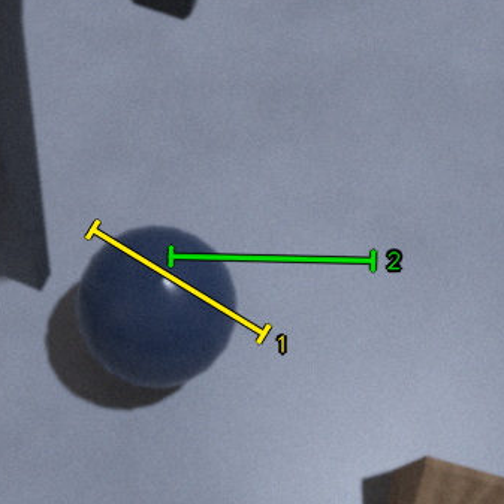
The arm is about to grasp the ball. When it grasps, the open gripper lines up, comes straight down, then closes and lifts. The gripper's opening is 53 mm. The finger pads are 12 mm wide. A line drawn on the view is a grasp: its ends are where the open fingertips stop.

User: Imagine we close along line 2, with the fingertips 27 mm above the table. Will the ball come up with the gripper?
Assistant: No
